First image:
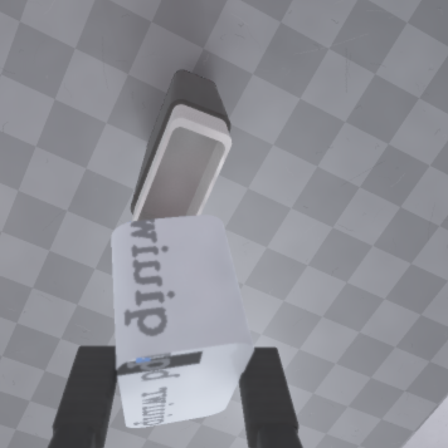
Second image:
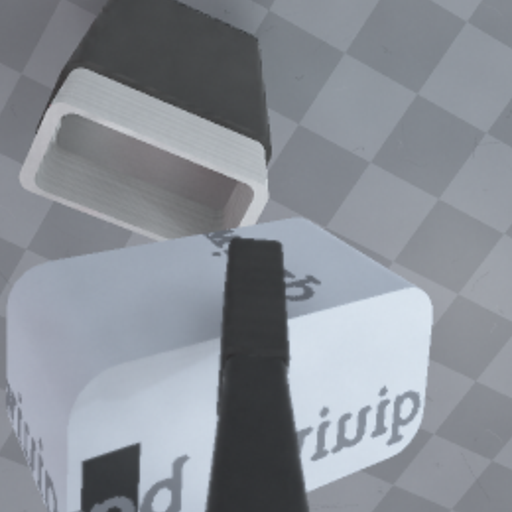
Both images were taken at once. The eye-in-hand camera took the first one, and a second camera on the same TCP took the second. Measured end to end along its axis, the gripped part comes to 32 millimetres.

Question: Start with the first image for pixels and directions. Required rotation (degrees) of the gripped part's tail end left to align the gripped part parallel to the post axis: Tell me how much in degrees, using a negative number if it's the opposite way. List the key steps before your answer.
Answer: Leading end at (165, 275)
30 mm back along its center line: (180, 385)
If it were straight, that would be at (160, 351)
The difference has a component of 22.2 px right
At about 4.26 px/mm, that's 22.2 / 4.26 = 5.2 mm
Its tail end leans asin(5.2 / 30) = 10° that way, so its leading end points left
Answer: +10
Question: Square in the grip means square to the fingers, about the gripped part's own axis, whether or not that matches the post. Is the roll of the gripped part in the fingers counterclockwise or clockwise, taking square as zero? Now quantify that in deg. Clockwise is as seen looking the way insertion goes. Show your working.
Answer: Across its leading end, its midline runs from (116, 280) to (213, 269)
Square in the fingers, that would run from (116, 281) to (213, 268)
So it's rolled about 2° clockwise
Answer: clockwise, 2°
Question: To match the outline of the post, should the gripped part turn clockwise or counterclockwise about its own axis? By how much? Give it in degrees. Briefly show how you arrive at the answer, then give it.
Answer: Across its leading end, its midline runs from (116, 280) to (213, 269)
Matched to the post, that would run from (118, 272) to (209, 277)
So it's rolled about 20° counterclockwise
Answer: clockwise, 20°
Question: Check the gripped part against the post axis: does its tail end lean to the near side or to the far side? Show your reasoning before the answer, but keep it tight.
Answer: If it were straight, the gripped part would be seen about 34° from end-on
It's seen about 62° from end-on
Its tail end leans 62 - 34 = 28° to the far side, so its leading end points to the near side
Answer: far side
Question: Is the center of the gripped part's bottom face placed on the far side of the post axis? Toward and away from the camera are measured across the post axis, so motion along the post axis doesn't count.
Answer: yes
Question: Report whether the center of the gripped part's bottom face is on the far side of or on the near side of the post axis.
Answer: far side
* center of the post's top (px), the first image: (178, 190)
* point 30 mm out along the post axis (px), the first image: (176, 229)
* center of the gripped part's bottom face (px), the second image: (178, 314)
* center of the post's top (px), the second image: (145, 187)
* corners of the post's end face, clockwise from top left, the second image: (52, 97), (273, 189), (230, 268), (14, 185)
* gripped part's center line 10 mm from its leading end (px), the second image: (204, 341)
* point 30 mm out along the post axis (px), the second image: (128, 265)
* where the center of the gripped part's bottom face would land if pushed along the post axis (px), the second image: (190, 201)
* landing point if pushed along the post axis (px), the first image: (170, 214)
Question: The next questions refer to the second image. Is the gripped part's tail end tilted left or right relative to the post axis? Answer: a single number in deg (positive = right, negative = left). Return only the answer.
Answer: +27
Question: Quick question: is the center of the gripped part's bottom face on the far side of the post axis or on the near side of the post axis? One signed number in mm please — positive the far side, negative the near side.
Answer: +2.1
